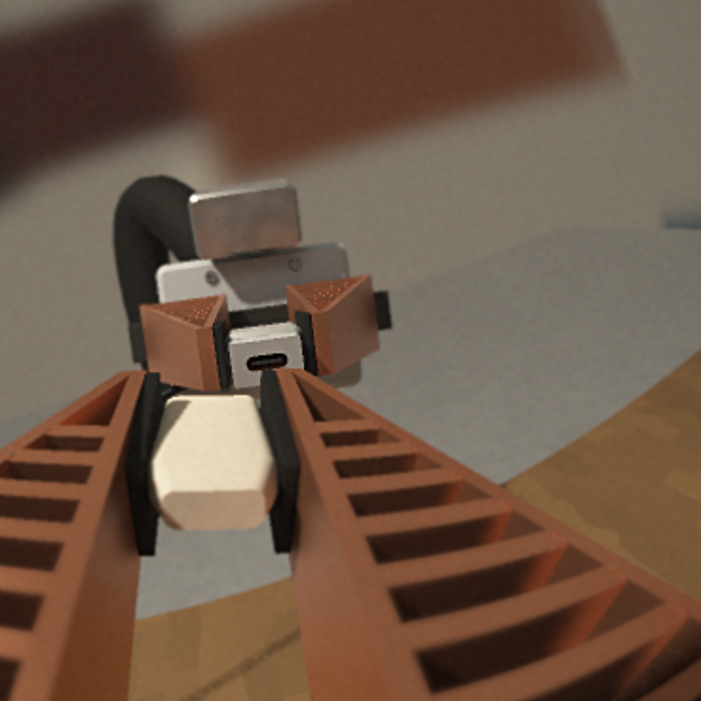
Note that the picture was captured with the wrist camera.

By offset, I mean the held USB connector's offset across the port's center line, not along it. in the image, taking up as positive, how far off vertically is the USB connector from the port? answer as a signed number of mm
-3 mm
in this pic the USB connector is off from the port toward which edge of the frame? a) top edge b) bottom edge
b
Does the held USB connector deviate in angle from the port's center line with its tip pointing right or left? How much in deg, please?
Left, 5°
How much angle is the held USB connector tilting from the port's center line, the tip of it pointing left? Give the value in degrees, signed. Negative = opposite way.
5
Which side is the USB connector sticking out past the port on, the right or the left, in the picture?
left
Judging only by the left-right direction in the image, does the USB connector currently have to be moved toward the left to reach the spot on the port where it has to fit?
No
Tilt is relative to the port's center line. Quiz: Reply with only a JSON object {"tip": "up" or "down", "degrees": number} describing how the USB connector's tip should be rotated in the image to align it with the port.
{"tip": "down", "degrees": 5}
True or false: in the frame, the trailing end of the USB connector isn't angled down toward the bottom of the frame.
False
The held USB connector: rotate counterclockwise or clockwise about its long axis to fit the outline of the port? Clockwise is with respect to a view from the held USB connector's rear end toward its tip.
Counterclockwise
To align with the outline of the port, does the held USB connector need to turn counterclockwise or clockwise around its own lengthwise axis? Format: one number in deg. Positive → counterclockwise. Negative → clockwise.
7
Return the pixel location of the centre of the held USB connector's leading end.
(211,401)
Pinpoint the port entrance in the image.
(267,362)
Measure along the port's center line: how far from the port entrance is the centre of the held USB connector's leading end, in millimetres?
Can't tell exactly when looking along the axis: about 13 to 25 mm. A side view would help.
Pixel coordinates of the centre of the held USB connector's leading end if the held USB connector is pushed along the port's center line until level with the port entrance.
(220,377)
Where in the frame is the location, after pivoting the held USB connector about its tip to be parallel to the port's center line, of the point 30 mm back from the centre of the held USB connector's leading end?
(187,460)
